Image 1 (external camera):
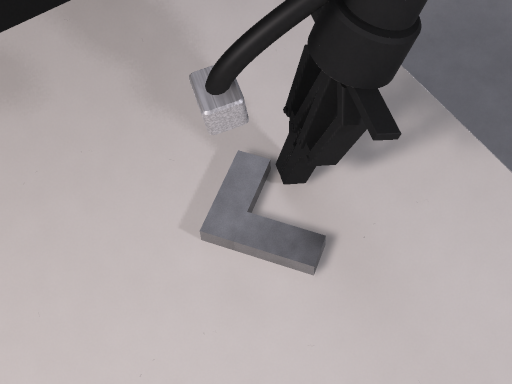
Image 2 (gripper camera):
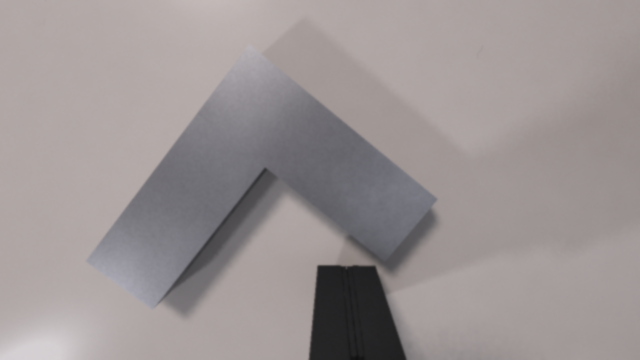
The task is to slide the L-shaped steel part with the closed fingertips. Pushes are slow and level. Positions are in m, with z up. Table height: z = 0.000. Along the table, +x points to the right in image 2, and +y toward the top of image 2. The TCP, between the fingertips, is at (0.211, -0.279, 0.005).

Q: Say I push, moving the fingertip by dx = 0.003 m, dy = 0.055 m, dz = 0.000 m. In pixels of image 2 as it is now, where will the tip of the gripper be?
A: (356, 119)

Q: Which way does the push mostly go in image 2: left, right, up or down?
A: up

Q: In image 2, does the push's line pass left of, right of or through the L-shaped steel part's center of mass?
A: Right of it

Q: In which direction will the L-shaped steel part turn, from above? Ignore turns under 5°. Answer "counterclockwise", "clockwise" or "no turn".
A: counterclockwise

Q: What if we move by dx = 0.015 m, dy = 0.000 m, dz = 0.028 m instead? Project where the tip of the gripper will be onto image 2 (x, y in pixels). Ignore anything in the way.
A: (416, 337)

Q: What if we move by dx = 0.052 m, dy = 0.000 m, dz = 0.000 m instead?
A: (500, 285)

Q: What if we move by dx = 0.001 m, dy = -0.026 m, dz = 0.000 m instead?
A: (348, 359)
